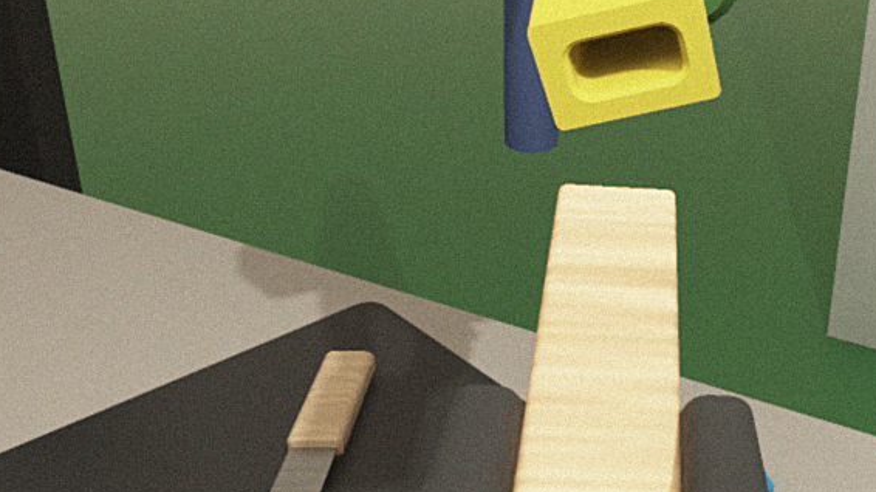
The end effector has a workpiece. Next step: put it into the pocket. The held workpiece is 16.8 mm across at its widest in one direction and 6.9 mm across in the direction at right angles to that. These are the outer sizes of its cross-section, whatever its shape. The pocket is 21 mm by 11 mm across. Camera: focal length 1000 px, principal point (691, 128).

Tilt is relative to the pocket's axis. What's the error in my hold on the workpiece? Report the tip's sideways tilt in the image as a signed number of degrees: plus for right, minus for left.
2°
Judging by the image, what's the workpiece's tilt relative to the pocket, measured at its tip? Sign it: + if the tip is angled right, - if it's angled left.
2°
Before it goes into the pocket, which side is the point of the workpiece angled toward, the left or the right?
It's angled toward the right.
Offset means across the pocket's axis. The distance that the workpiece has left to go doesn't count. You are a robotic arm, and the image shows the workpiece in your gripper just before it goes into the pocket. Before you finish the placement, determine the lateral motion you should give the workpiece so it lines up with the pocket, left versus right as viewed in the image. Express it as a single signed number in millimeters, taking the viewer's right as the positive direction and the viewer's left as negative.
+2 mm
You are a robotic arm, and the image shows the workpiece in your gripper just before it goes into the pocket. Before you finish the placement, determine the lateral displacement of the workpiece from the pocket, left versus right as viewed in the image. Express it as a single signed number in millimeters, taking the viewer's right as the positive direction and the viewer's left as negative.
-2 mm
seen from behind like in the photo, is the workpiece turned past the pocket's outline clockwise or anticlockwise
clockwise
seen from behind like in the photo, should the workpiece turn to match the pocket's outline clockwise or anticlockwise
anticlockwise
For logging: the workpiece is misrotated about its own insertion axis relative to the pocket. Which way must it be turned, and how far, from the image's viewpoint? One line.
counterclockwise 17 degrees
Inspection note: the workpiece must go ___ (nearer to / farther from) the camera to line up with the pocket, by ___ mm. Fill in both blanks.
Nearer to, 1 mm
